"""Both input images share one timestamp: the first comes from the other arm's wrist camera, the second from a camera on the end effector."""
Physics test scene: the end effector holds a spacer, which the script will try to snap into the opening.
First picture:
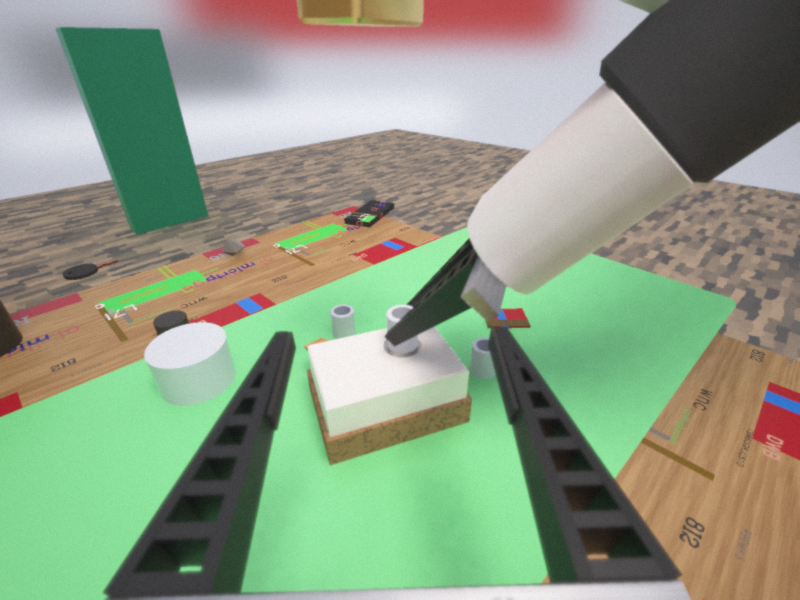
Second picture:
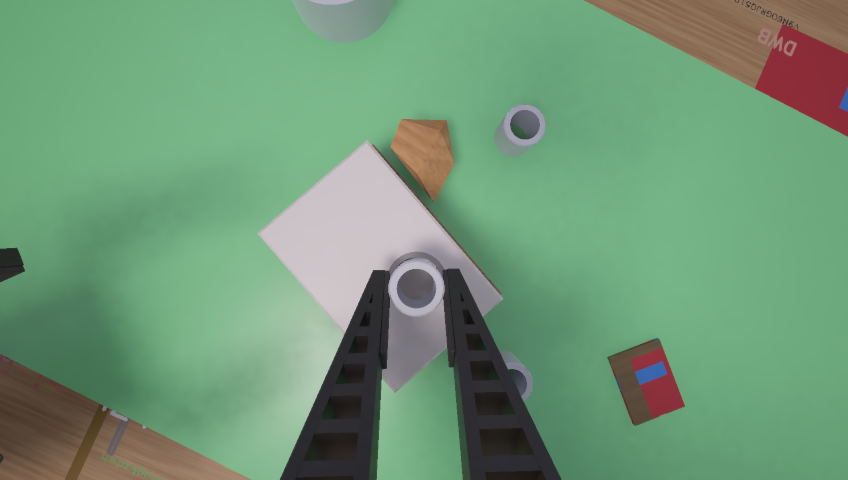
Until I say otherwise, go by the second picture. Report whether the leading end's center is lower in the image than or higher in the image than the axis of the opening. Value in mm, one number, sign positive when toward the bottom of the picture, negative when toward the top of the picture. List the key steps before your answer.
Leading end at (416, 282), opening at (416, 281)
Gap along the axis ≈ 1.3 mm
Pushed straight in, it lands at (416, 282)
Its miss has a component of 0.4 px toward the bottom of the picture
Scale that way ≈ 2.84 px/mm
Offset = 0.4 / 2.84 = 0.1 mm
=> +0.1

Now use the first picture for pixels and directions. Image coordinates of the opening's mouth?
(402, 345)

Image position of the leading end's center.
(402, 343)

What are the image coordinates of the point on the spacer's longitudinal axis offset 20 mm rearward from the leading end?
(402, 313)

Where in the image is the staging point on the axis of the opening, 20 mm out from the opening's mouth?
(402, 315)

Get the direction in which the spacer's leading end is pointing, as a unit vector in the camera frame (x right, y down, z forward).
[0.01, 0.85, 0.53]

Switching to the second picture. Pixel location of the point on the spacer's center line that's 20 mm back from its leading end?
(416, 288)

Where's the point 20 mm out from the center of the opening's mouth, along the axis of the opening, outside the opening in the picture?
(416, 287)

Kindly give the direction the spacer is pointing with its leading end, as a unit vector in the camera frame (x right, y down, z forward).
[-0.02, 0.02, 1.00]

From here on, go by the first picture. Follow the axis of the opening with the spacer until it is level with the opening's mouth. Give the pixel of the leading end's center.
(402, 345)
